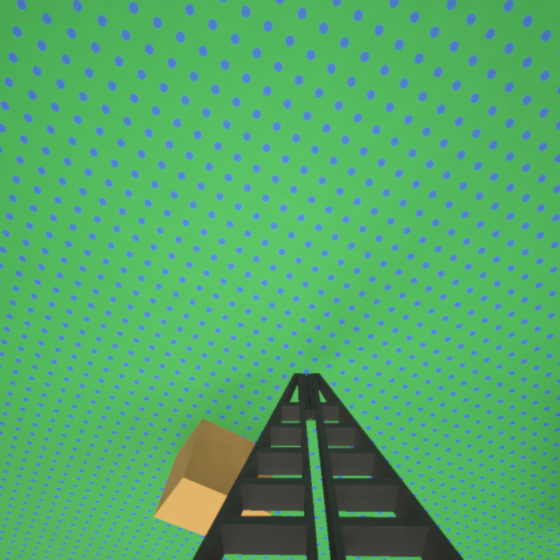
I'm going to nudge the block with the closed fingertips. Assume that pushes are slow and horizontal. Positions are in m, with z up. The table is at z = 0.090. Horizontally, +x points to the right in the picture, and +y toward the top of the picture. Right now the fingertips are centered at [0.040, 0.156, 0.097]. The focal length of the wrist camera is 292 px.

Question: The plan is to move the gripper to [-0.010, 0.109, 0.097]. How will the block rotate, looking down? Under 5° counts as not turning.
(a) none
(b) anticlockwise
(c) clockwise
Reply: b
